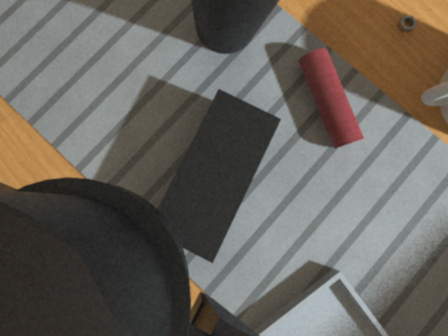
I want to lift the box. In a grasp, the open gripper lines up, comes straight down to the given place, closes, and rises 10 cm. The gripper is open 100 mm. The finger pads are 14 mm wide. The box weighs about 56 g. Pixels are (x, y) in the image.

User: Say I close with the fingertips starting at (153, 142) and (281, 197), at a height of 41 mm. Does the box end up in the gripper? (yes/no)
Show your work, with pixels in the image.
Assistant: Way in: clear.
Between the pads: nothing. They close 4 mm short of it.
Answer: no
